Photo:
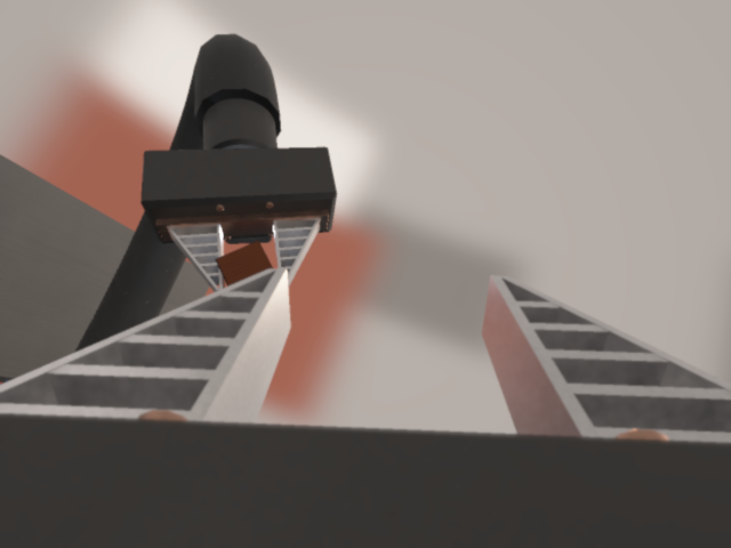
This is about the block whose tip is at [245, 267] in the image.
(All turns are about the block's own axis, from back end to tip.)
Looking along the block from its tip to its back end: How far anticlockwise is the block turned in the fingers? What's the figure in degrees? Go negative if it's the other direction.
19
